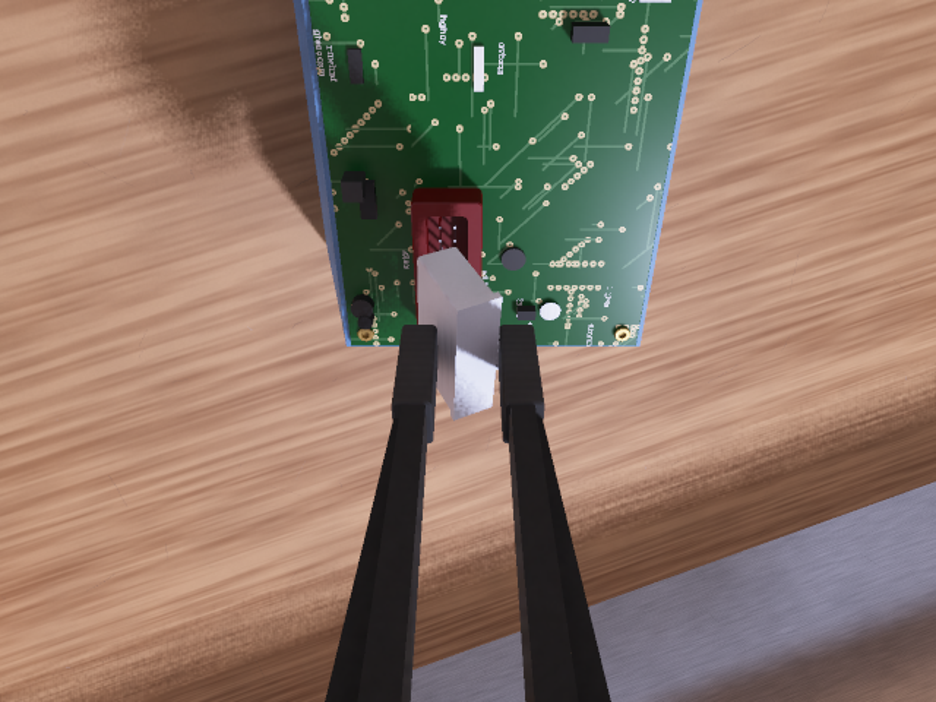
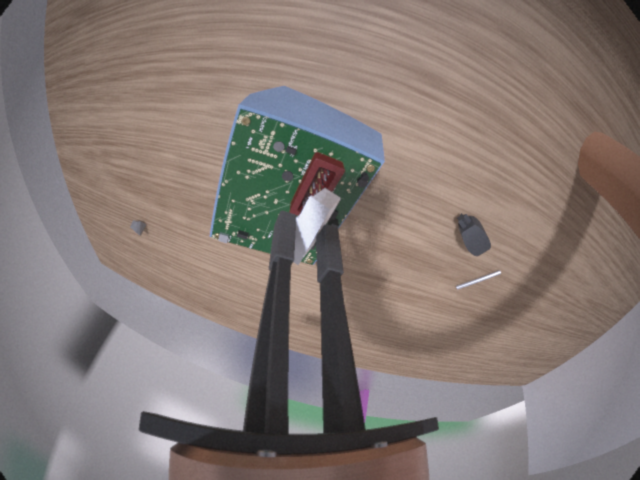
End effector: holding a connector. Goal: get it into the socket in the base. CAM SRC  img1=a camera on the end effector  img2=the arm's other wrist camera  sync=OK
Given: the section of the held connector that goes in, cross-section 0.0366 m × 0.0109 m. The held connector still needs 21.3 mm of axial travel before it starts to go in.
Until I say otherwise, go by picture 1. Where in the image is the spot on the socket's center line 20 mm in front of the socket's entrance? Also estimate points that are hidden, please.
(446, 313)
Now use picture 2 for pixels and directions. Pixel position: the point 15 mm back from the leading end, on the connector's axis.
(309, 227)
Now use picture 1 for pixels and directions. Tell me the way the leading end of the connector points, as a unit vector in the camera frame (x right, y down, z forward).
[-0.46, -0.64, 0.62]
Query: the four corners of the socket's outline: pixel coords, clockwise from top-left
(425, 216), (468, 216), (468, 329), (430, 329)
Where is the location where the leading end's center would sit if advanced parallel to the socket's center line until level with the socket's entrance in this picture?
(439, 267)
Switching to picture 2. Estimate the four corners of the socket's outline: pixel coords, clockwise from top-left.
(319, 166), (336, 172), (312, 215), (296, 210)
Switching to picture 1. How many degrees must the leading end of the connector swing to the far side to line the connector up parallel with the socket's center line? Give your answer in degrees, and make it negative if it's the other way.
8
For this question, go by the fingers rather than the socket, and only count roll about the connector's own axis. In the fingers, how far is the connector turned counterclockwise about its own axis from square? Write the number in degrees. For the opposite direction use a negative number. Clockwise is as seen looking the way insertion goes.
-2
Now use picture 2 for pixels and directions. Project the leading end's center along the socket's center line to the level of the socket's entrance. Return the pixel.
(317, 197)
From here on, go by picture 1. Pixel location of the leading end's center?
(436, 307)
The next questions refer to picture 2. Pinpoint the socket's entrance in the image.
(315, 192)
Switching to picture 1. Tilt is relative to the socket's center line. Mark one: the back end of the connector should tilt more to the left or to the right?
left
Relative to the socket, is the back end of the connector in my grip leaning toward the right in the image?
Yes
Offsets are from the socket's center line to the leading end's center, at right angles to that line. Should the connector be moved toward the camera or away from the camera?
away from the camera
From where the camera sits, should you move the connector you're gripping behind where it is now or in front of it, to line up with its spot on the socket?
Behind
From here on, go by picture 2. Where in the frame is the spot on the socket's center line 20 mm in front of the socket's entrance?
(316, 212)
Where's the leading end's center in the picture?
(318, 218)
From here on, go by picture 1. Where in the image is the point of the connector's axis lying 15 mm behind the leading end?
(462, 343)
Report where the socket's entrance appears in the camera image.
(447, 275)
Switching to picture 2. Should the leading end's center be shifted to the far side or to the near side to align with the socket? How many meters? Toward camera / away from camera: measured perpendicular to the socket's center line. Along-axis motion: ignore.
near side, 0.0035 m
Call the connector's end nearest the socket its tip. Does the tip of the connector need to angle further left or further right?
Further left
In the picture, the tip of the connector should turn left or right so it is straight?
left
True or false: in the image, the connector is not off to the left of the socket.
True
